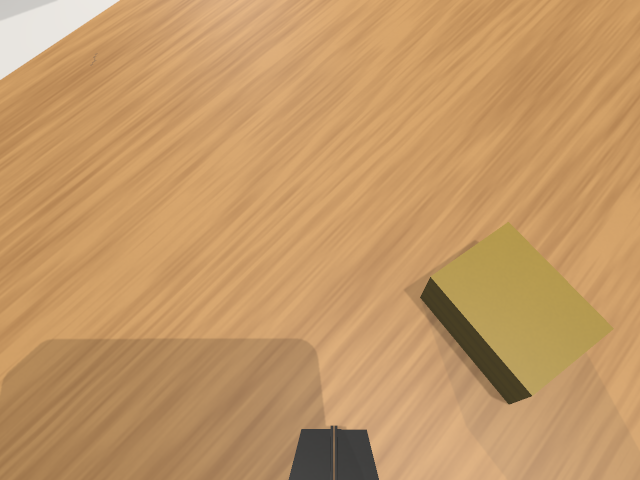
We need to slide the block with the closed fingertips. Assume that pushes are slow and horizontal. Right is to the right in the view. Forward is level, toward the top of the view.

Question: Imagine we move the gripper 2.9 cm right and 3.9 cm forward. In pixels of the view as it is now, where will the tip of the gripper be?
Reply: (444, 288)

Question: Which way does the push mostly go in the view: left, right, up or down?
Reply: up

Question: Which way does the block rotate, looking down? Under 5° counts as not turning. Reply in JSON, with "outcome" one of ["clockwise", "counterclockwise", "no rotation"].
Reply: {"outcome": "clockwise"}
